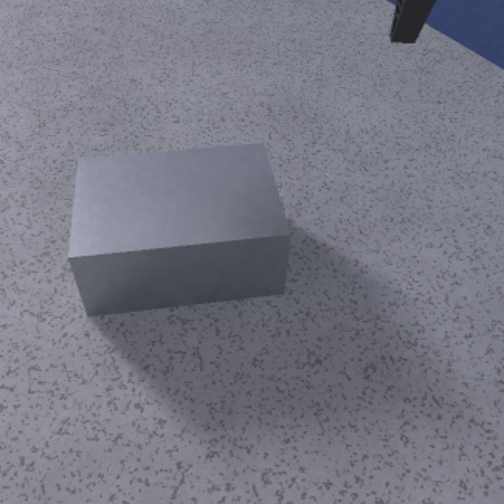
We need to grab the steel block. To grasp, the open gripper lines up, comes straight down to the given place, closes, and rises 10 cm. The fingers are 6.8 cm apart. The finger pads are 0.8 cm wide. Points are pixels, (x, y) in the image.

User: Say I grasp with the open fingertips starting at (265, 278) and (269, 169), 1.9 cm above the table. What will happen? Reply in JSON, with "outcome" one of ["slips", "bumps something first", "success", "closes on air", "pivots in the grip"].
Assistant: {"outcome": "slips"}
